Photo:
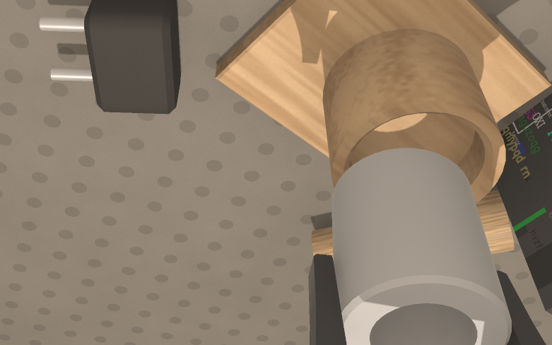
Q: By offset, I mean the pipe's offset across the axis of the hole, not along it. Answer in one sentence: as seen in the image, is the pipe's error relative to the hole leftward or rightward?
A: Its error is leftward.

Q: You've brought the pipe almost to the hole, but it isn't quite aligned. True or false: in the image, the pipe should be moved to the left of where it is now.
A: False

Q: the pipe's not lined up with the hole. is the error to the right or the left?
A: to the left

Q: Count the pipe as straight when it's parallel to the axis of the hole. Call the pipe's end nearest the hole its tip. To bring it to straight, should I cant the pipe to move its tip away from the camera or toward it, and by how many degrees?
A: Tip toward the camera, 6°

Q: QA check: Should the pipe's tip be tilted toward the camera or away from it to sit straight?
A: The tip should be tilted 6° toward the camera.

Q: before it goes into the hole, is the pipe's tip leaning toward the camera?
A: no

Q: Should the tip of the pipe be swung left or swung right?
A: It should be swung left.

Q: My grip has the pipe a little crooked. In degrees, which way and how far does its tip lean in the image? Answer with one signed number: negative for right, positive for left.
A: -2°
